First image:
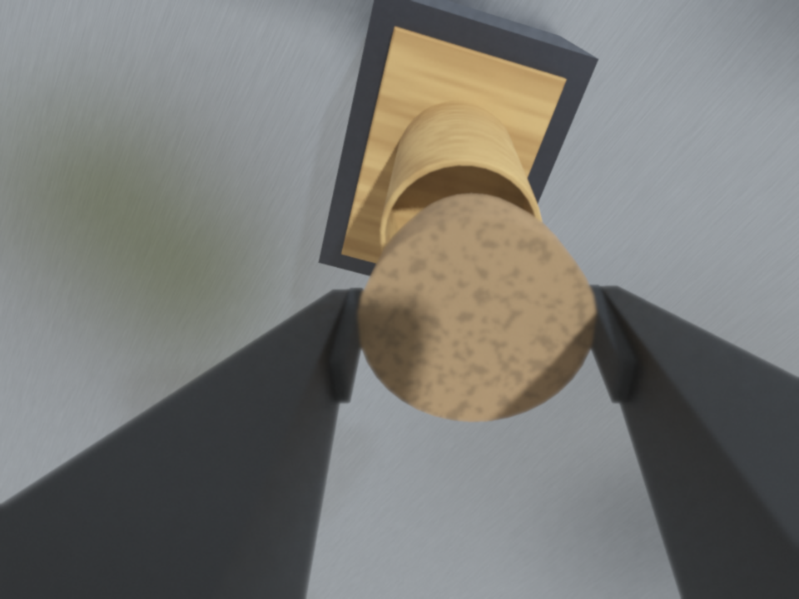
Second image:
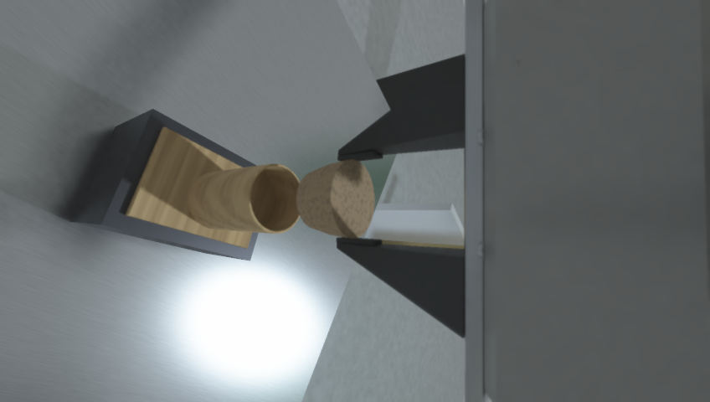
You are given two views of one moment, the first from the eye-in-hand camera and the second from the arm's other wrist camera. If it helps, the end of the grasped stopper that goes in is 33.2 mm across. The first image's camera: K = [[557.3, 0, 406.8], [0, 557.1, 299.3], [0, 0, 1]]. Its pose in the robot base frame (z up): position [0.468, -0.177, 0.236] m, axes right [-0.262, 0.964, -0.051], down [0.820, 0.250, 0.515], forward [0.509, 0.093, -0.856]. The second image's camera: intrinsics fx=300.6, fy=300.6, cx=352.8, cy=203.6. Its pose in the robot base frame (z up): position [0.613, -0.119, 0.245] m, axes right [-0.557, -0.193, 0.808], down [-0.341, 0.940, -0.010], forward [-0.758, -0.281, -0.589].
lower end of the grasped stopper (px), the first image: (469, 267)
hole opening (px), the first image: (460, 239)
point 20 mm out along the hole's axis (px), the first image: (463, 283)
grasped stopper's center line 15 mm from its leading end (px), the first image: (472, 307)
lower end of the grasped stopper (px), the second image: (316, 200)
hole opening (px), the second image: (278, 198)
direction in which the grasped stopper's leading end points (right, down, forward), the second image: [-0.83, 0.02, 0.55]
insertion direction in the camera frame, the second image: [-0.81, 0.01, 0.59]
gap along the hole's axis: 22.3 mm
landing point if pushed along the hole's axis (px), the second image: (285, 200)
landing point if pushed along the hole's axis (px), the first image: (464, 219)
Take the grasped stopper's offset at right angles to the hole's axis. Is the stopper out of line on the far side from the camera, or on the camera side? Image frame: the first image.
On the camera side, 4.7 mm.
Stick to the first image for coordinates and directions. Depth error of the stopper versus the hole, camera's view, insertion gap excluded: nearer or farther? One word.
nearer
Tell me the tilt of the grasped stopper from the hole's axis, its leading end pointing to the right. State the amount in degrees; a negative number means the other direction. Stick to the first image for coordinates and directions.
0
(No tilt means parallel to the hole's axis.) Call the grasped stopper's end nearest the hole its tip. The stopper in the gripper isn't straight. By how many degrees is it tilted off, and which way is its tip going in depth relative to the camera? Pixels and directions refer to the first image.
3°, tip away from the camera
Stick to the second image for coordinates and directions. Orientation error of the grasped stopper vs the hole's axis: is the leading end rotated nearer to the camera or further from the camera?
nearer
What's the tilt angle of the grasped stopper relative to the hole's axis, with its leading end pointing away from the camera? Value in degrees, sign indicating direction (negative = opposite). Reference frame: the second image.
-3
